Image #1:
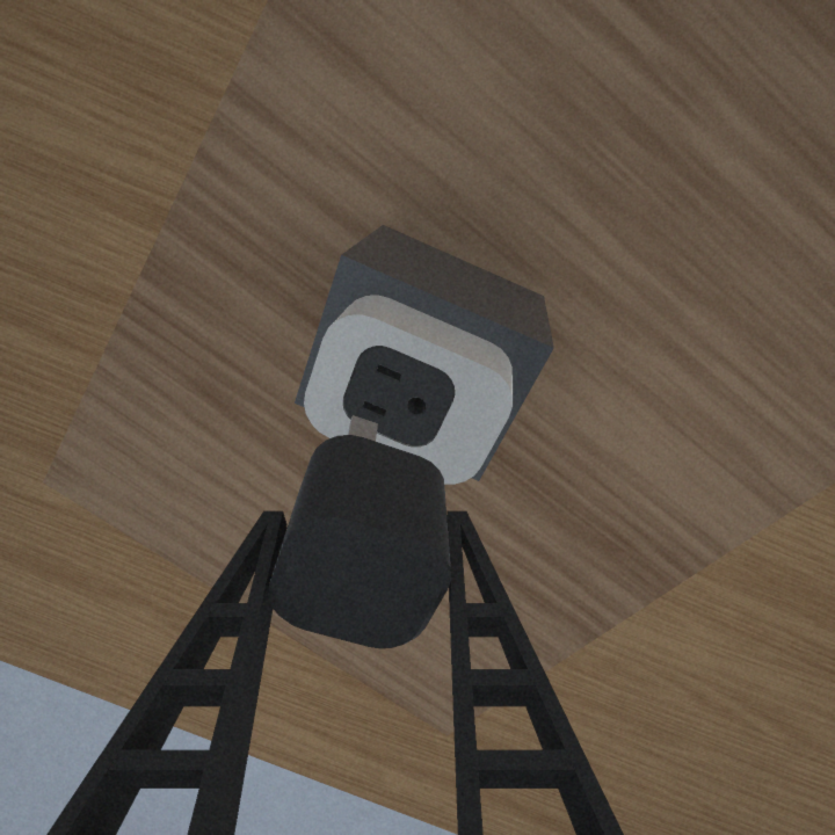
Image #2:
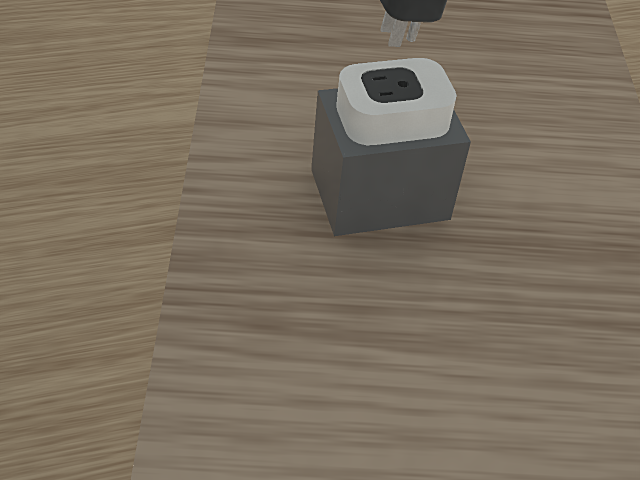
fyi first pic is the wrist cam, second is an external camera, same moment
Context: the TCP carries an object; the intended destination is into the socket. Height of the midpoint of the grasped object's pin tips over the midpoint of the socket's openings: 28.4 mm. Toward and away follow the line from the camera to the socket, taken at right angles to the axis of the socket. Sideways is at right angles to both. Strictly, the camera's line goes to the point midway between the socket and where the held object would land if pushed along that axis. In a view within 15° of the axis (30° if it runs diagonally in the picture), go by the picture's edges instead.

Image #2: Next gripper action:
Tilt the object's tail end 7 degrees left and 5 degrees closer to the camera, pivoting on its tip. Then guide it straight in.
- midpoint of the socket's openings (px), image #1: (397, 398)
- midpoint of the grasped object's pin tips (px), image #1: (375, 449)
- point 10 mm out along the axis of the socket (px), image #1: (390, 414)
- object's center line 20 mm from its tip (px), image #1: (369, 499)
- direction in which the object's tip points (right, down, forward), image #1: [0.00, -0.48, 0.88]
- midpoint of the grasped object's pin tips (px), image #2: (399, 39)
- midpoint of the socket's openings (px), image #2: (392, 84)
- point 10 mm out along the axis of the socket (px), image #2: (394, 69)
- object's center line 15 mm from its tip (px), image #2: (407, 12)
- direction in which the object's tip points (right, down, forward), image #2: [-0.20, 0.70, 0.68]
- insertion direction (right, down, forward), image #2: [-0.07, 0.66, 0.74]
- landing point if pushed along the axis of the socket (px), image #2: (392, 84)
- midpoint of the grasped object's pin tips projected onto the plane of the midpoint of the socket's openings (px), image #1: (397, 399)
